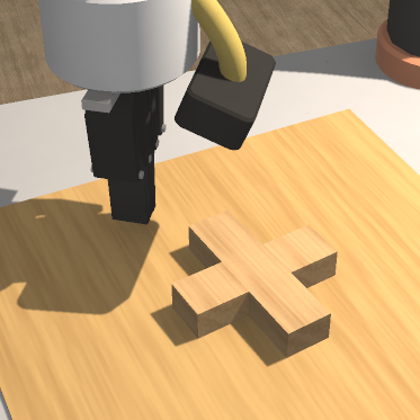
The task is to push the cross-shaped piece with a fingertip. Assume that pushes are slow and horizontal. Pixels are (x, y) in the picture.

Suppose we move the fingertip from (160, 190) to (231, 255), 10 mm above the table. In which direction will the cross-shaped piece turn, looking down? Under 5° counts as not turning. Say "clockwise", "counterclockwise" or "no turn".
no turn
